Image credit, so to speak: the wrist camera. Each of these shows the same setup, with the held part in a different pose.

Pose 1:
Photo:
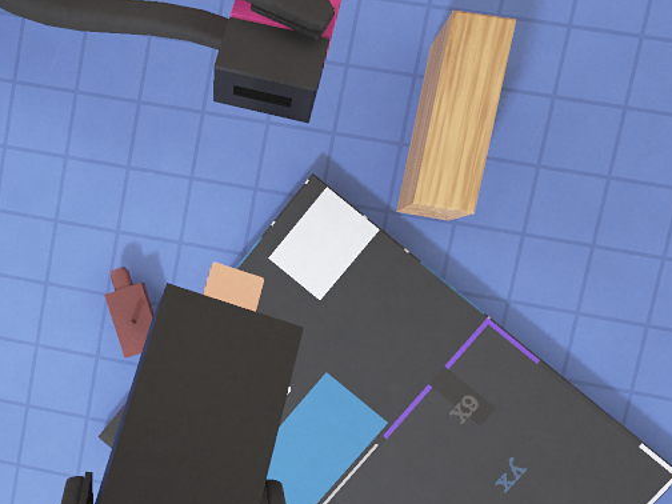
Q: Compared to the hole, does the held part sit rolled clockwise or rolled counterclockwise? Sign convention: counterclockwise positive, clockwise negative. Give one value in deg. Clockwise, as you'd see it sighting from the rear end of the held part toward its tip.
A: -10.4

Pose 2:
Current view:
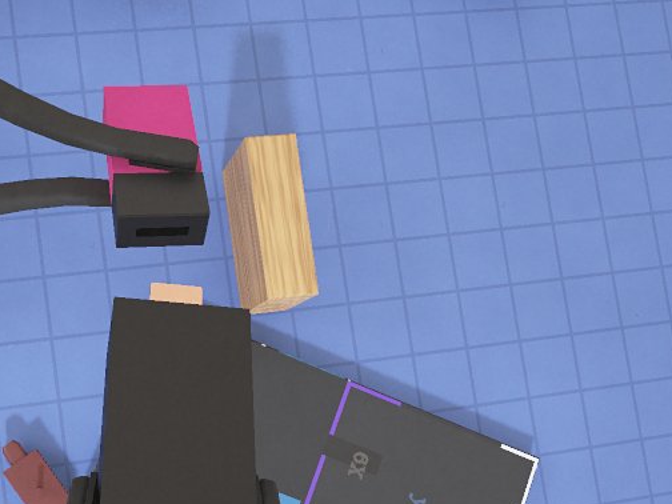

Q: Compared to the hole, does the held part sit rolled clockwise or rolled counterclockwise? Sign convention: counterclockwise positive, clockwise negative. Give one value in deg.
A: -2.1

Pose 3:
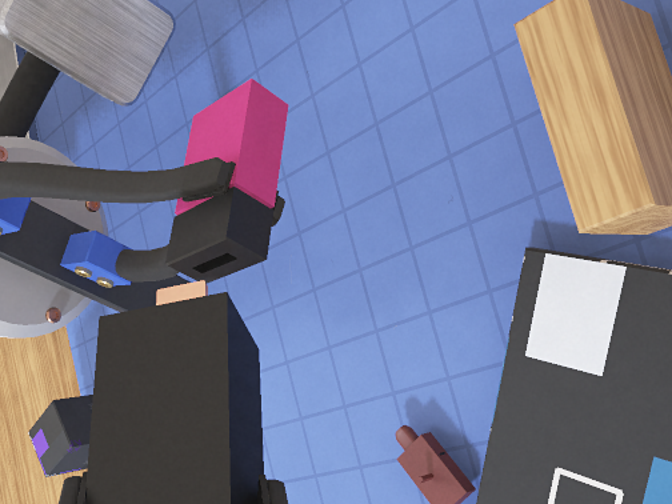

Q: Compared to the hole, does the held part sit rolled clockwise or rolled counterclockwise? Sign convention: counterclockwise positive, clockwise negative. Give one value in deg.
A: -30.2

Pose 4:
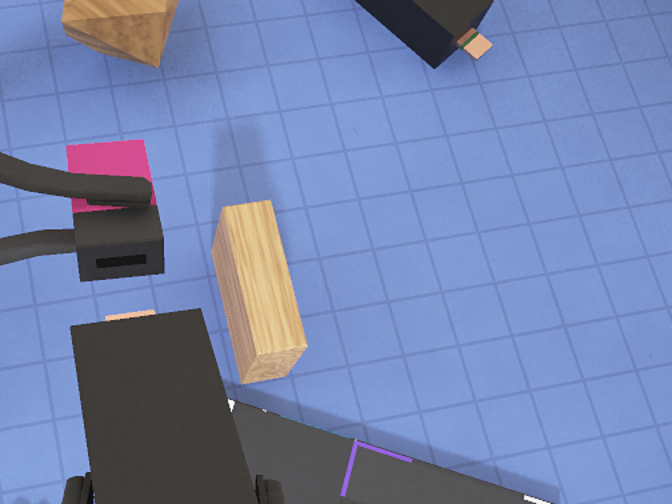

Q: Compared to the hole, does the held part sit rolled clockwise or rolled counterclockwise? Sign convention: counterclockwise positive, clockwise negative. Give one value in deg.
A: 0.0

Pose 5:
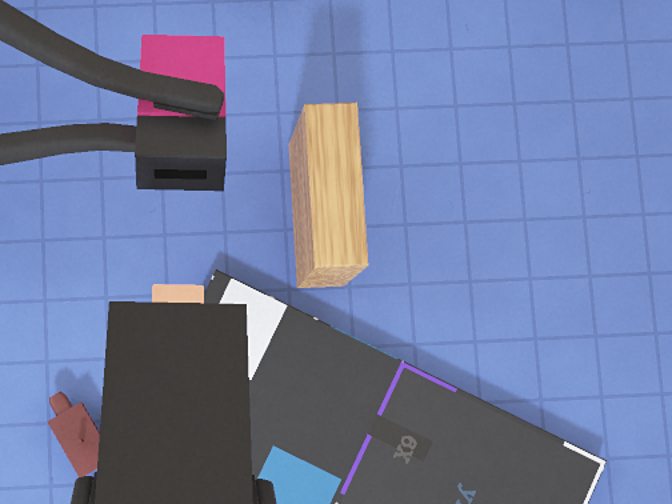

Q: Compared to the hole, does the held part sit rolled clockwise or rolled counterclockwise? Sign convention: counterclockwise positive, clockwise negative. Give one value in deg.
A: 0.0

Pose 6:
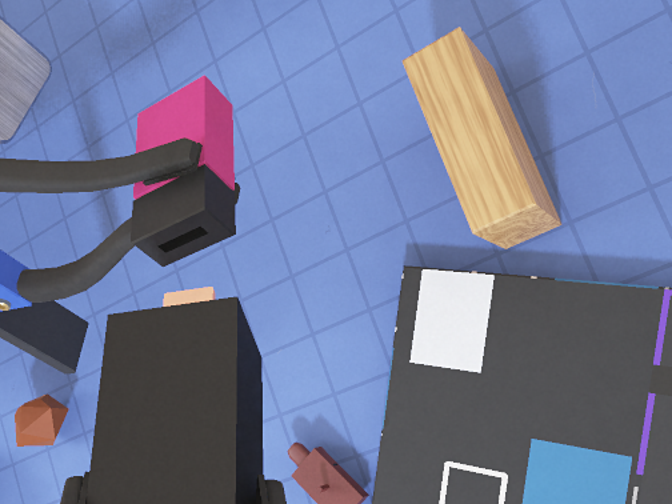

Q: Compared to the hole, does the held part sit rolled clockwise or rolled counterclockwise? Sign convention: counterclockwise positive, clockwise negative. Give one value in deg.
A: -20.7

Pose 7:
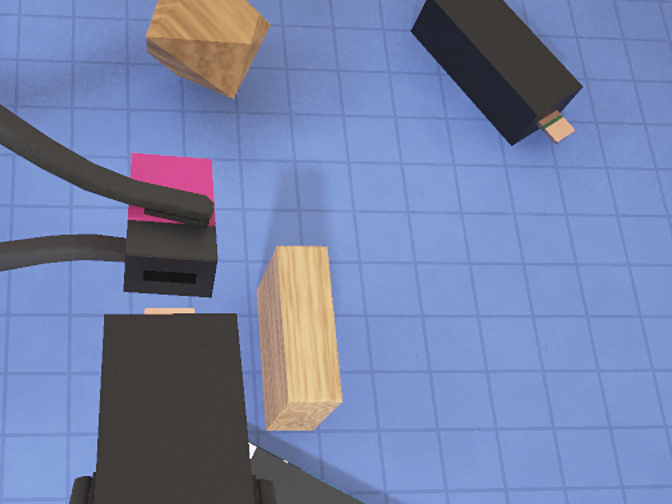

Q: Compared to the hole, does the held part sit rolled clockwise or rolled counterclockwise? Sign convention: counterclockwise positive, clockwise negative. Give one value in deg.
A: 4.6

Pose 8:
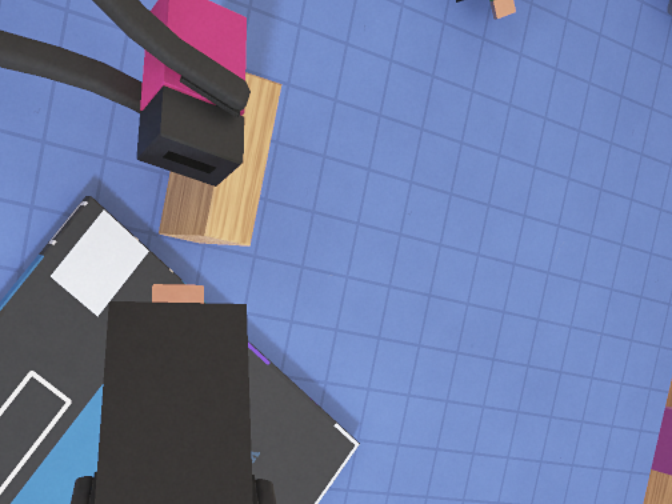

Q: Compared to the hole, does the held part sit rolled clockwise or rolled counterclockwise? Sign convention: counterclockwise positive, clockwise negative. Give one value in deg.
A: 27.9
